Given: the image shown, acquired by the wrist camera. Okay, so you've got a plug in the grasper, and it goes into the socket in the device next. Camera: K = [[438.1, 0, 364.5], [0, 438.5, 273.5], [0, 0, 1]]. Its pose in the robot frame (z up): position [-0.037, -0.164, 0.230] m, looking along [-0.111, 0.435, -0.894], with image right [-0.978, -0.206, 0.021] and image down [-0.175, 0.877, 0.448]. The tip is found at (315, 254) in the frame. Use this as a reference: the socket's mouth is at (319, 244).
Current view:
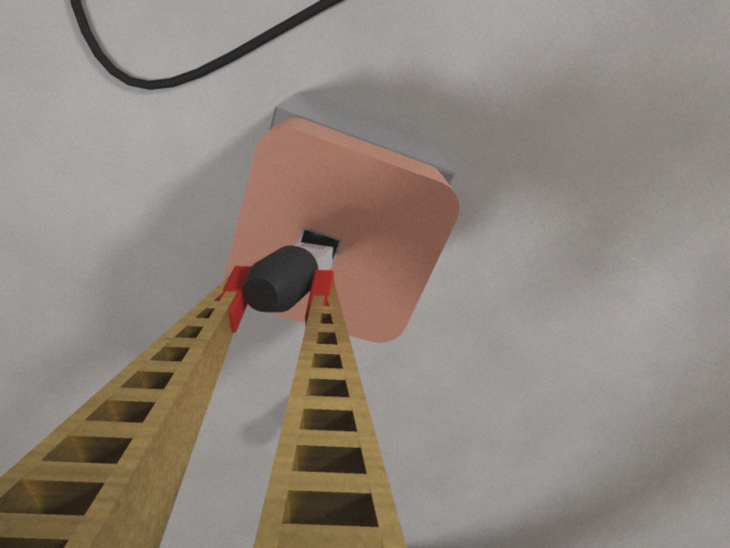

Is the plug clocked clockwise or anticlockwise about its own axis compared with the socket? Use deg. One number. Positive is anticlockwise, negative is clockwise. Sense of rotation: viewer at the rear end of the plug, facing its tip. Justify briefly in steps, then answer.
Across its tip, its midline runs from (315, 266) to (316, 241)
Matched to the socket, that would run from (311, 265) to (319, 242)
So it's rolled about 17° anticlockwise
Answer: 17

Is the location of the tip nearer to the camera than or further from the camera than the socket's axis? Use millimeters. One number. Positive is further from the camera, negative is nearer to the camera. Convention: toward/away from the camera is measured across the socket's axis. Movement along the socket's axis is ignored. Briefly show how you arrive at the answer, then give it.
Tip at (315, 254), socket at (319, 244)
Gap along the axis ≈ 8.6 mm
Pushed straight in, it lands at (317, 244)
Its miss has a component of 0.4 px nearer to the camera
Scale that way ≈ 2.7 px/mm
Offset = 0.4 / 2.7 = 0.1 mm
Answer: -0.1

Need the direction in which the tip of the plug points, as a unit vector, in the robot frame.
[-0.32, 0.05, -0.95]

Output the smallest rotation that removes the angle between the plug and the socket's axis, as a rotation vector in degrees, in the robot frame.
[-3, -19, 0]

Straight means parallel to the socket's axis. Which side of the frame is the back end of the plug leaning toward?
Left
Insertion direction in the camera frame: [-0.02, -0.45, 0.89]
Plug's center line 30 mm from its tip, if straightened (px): (306, 300)
